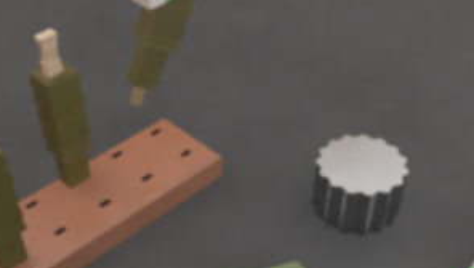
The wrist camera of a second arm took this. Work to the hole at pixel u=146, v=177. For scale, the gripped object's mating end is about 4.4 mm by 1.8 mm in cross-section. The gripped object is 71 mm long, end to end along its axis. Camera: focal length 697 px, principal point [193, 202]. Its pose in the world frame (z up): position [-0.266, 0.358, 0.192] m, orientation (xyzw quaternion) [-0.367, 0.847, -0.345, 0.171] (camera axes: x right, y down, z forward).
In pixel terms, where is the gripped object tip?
[134, 104]
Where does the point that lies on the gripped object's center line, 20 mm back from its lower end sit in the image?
[151, 54]
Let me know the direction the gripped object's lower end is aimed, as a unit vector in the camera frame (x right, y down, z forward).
[-0.34, 0.84, 0.42]
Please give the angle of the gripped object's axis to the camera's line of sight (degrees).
71
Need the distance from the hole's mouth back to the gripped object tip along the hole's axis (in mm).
22.4
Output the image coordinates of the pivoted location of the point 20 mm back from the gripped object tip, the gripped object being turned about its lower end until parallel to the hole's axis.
[129, 58]
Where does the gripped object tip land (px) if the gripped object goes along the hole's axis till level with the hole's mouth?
[139, 149]
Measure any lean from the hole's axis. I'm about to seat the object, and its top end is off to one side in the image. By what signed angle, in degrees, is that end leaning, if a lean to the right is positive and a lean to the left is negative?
24°
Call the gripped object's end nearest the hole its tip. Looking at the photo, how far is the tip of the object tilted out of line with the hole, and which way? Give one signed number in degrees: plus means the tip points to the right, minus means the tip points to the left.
-24°
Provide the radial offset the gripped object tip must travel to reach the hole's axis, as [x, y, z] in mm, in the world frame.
[-14.6, 8.4, 0.0]
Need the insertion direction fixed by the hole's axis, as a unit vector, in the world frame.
[0.00, 0.00, -1.00]
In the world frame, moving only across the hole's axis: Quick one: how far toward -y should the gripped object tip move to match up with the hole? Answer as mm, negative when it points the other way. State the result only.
-8.4
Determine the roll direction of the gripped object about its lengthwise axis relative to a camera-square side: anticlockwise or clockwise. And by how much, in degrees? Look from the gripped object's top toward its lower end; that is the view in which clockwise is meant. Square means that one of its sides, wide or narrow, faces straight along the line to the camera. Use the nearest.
Unclear from this view: probably between 9° anticlockwise and 57° anticlockwise. A closer look or another angle would help.
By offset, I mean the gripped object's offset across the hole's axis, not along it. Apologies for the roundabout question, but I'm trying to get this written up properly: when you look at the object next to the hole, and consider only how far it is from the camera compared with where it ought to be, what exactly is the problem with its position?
It's too far from the camera
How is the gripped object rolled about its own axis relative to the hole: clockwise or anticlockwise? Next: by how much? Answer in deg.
Hard to tell from this view: probably between 47° clockwise and 1° anticlockwise. I'd look again from closer, or from another side.
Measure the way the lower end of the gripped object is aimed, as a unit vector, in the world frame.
[0.03, 0.47, -0.88]
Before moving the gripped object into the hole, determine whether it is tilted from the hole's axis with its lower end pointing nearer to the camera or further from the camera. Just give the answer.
Nearer
